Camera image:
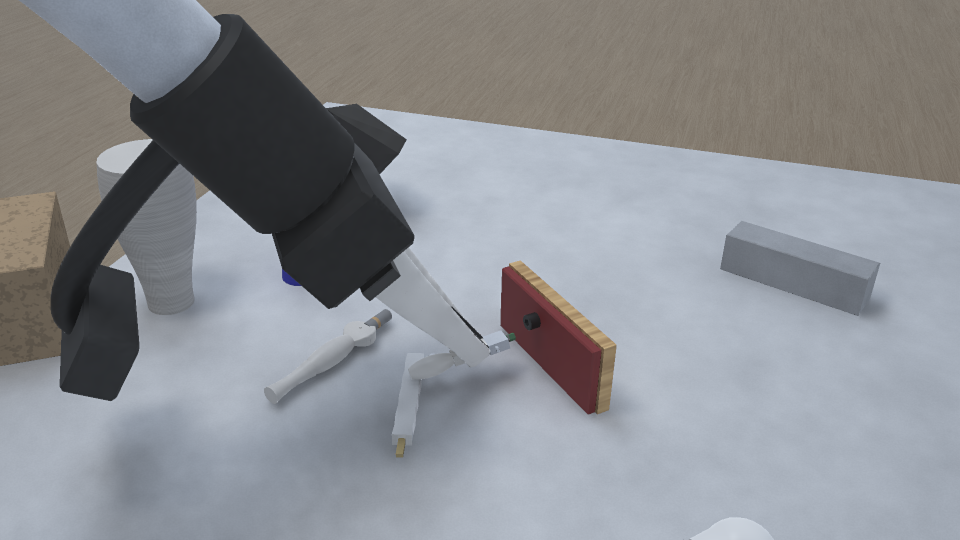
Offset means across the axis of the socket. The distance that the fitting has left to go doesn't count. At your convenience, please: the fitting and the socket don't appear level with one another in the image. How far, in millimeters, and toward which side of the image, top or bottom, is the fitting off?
Toward the bottom, 4.8 mm

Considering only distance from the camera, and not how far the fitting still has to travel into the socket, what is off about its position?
It is too far from the camera

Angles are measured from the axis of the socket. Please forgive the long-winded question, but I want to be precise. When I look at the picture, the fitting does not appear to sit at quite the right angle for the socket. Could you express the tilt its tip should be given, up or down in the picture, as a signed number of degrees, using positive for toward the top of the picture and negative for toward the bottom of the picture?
-2°

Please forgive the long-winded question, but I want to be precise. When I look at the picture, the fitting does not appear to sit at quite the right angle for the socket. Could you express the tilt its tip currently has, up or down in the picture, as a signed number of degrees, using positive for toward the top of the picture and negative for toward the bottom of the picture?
+2°

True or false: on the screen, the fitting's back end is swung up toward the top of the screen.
False

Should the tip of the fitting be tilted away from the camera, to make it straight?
Yes

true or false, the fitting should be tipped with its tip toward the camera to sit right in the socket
false

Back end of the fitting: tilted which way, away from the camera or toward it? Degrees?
Away from the camera, 14°
